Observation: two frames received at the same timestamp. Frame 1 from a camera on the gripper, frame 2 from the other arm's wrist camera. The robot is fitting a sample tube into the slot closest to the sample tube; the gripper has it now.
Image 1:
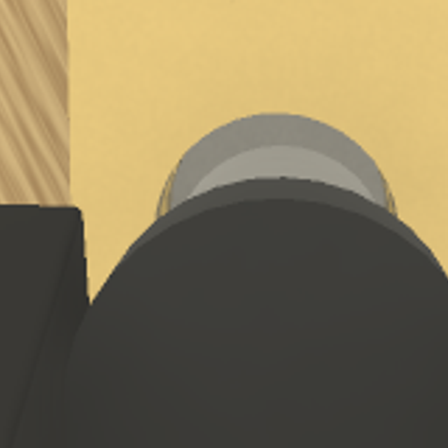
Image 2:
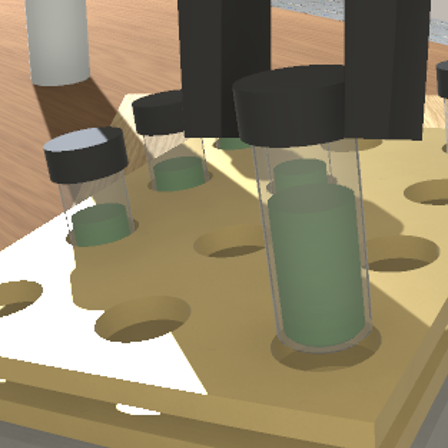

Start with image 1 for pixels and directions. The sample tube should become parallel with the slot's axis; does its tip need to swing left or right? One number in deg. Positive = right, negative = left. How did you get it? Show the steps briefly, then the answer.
Tip at (281, 253)
50 mm back along its center line: (279, 382)
If it were straight, that would be at (277, 381)
The difference has a component of 2.1 px right
At about 15.32 px/mm, that's 2.1 / 15.32 = 0.1 mm
Its back end leans asin(0.1 / 50) = 0° that way
Final answer: 0
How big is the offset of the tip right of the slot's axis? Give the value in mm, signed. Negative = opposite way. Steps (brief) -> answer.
Tip at (281, 253), slot at (276, 238)
Gap along the axis ≈ 1.9 mm
Pushed straight in, it lands at (281, 249)
Its miss has a component of 4.5 px right
Scale that way ≈ 9.79 px/mm
Offset = 4.5 / 9.79 = 0.5 mm
Final answer: 0.5
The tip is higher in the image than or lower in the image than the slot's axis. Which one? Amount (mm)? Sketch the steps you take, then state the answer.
Tip at (281, 253), slot at (276, 238)
Gap along the axis ≈ 1.9 mm
Pushed straight in, it lands at (281, 249)
Its miss has a component of 11.2 px down in the image
Scale that way ≈ 9.75 px/mm
Offset = 11.2 / 9.75 = 1.1 mm
Final answer: 1.1 mm lower
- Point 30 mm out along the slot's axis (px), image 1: (273, 297)
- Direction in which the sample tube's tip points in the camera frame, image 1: [-0.02, -0.29, 0.96]
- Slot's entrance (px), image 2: (325, 342)
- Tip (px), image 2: (325, 331)
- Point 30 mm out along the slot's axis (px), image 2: (312, 216)
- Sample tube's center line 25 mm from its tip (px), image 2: (314, 228)
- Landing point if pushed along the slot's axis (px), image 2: (325, 339)
